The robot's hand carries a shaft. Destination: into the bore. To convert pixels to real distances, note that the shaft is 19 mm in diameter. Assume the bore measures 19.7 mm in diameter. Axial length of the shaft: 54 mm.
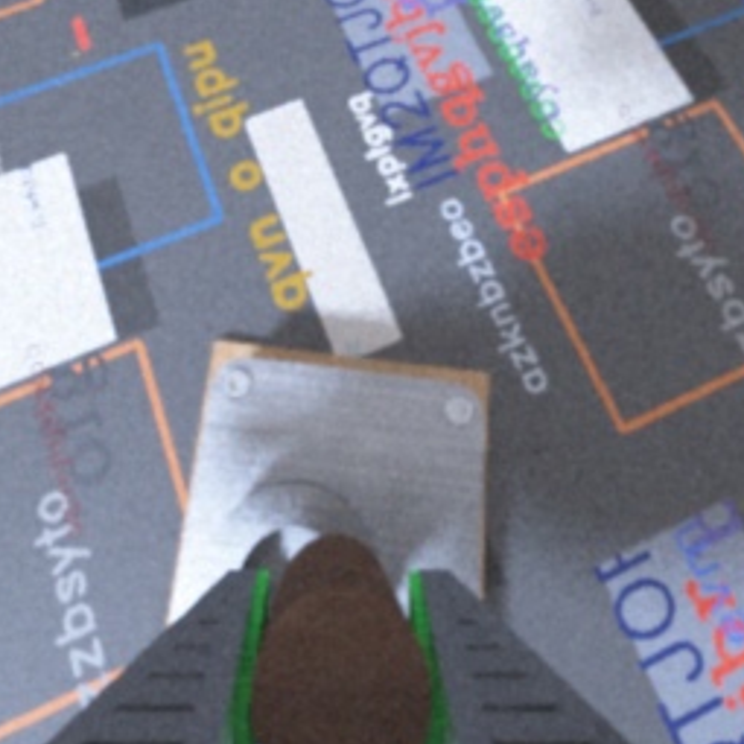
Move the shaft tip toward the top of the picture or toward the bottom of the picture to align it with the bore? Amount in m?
0.0000 m
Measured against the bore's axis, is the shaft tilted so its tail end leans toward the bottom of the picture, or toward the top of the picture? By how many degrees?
0 degrees
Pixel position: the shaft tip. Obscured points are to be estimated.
(334, 599)
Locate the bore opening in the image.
(290, 591)
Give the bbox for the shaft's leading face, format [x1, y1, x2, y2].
[277, 534, 390, 669]
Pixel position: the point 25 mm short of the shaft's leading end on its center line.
(336, 633)
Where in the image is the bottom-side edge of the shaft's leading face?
(334, 669)
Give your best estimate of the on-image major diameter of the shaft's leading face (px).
136 px
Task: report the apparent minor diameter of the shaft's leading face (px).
113 px
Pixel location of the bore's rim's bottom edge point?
(289, 659)
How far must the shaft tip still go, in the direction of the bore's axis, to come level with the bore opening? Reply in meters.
Hard to tell from nearly end-on: roughly 0.0020 to 0.0190 m. A side view would help.
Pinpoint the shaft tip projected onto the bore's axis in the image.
(288, 600)
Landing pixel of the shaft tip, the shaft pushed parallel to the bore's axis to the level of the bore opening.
(334, 591)
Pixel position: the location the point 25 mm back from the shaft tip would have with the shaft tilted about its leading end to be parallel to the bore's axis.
(333, 634)
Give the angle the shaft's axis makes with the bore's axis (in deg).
1 degree
